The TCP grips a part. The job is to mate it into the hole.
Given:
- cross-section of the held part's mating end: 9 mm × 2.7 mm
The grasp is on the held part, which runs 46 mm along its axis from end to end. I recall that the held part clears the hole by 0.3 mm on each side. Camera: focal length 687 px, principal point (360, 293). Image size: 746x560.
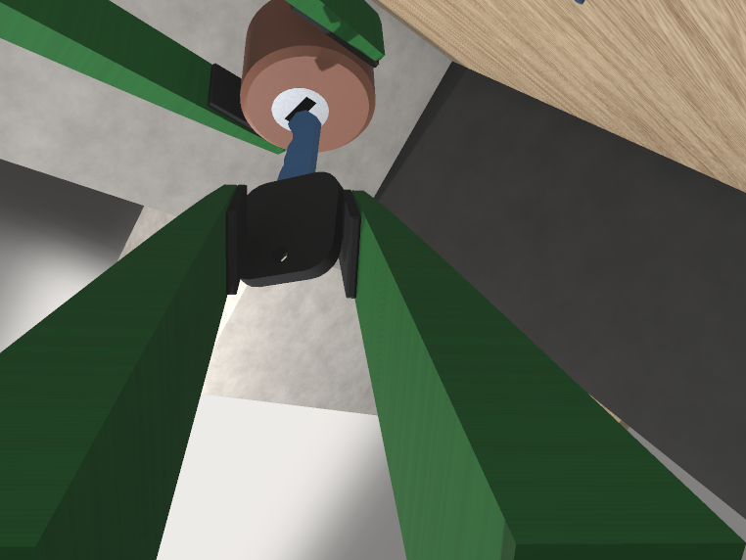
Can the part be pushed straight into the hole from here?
No. Tilt the part's rear end 5 deg right and 7 deg towards the camera, pivoting on its tip. Roll it 25 deg counterclockwise, as seen from its rear end. Shift the part 0.9 mm left and 7.3 mm away from the camera. Then guide it straight in.
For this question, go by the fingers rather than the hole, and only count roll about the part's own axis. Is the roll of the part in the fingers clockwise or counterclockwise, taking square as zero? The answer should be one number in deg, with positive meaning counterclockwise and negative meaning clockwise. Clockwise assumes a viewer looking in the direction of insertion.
29
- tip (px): (303, 114)
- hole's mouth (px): (300, 110)
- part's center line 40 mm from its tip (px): (284, 254)
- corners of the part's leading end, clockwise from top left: (296, 112), (306, 109), (311, 117), (301, 119)
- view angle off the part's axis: 49 deg
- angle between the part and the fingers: 44 deg
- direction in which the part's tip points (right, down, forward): [0.07, -0.89, 0.46]
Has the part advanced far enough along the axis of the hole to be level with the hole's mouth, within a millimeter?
no
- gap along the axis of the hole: 9.8 mm
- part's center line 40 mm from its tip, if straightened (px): (301, 241)
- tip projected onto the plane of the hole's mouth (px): (304, 88)
